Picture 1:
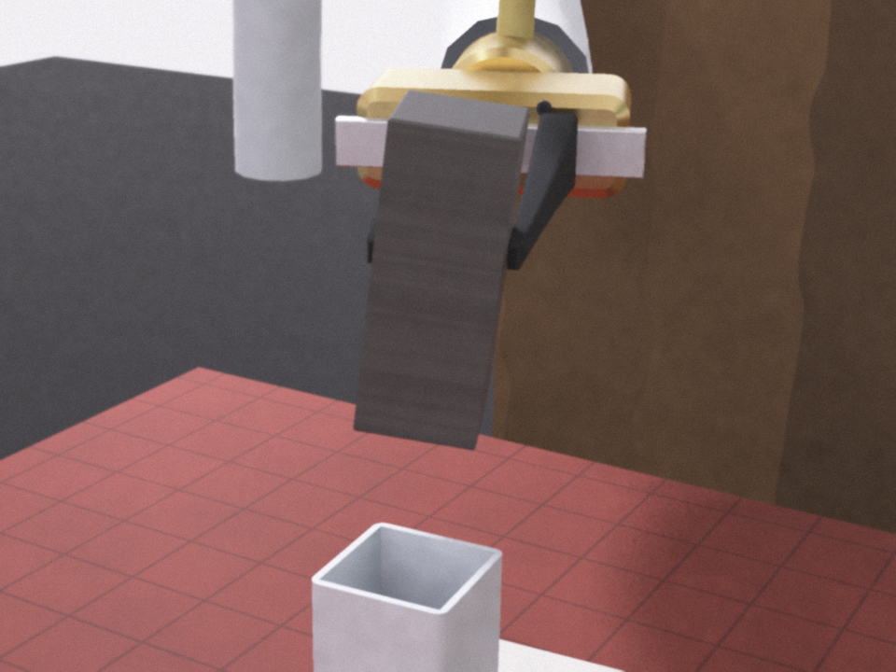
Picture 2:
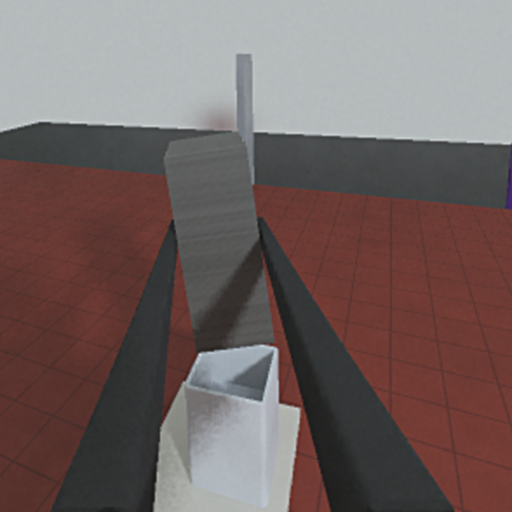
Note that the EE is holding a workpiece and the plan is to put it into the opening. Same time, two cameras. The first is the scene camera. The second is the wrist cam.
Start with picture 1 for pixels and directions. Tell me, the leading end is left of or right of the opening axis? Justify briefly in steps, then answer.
Leading end at x=422, y=416, opening at x=408, y=565
Gap along the axis ≈ 34.2 mm
Pushed straight in, it lands at x=420, y=535
Its miss has a component of 11.9 px right
Scale that way ≈ 3.85 px/mm
Offset = 11.9 / 3.85 = 3.1 mm
Answer: Right

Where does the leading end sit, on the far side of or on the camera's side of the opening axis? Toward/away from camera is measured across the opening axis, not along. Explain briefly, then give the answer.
Picture 1: leading end at x=422, y=416, opening at x=408, y=565
Picture 2: leading end at x=232, y=325, opening at x=233, y=366
Let g be the gap along the axis, d the offset away from picture 1's camera, and s the offset to the right in picture 1
s ≈ 3.1 mm
In picture 1 it looks 38.2 mm out along the axis: 0.88 g + 0.47 d = 38.2
In picture 2 it looks 15.1 mm out along the axis: 0.77 g - 0.63 d - 0.12 s = 15.1
Solving: g = 34.2 mm, d = 17.2 mm
Answer: Far side

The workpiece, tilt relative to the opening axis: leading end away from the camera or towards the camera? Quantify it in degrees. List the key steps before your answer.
If it were straight, the workpiece would be seen about 68° from end-on
It's seen about 65° from end-on
Its top leans 68 - 65 = 3° towards the camera, so its leading end points away from the camera
Answer: 3° away

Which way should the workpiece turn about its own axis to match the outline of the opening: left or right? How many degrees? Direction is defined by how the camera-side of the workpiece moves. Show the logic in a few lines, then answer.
Across its leading end, its midline runs from x=365, y=406 to x=478, y=425
Matched to the opening, that would run from x=371, y=399 to x=473, y=432
So it's rolled about 19° right
Answer: 19° left

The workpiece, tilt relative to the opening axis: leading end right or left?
Left

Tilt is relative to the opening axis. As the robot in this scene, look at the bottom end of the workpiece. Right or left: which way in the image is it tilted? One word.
left

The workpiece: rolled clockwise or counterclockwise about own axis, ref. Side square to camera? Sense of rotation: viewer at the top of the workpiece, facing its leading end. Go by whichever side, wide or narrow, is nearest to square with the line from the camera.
Clockwise
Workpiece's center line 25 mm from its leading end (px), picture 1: x=433, y=326
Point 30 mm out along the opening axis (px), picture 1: x=409, y=457
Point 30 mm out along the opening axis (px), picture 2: x=232, y=309
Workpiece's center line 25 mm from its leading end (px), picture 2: x=224, y=270
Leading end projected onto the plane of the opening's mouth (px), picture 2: x=234, y=395
